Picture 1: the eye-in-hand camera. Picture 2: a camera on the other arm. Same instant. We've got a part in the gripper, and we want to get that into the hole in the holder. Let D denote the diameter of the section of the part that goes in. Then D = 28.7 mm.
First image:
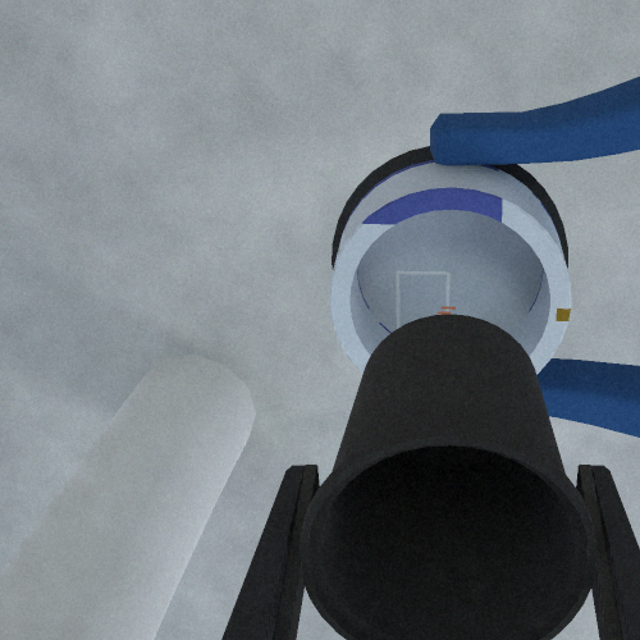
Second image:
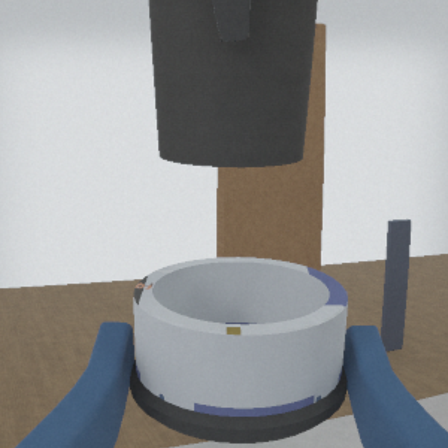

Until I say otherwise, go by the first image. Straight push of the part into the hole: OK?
Yes. It's lined up and straight, so slide it straight in.
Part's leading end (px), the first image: (449, 394)
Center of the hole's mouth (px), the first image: (450, 304)
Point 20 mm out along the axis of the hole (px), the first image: (450, 355)
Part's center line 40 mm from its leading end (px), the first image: (447, 556)
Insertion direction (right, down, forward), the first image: [0.00, -0.46, 0.89]
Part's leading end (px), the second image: (230, 155)
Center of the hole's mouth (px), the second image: (241, 289)
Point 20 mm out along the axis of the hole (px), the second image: (243, 196)
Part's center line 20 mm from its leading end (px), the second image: (232, 55)
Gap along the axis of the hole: 28.2 mm
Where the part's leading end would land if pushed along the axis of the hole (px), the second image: (228, 288)
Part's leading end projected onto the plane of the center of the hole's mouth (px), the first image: (449, 317)
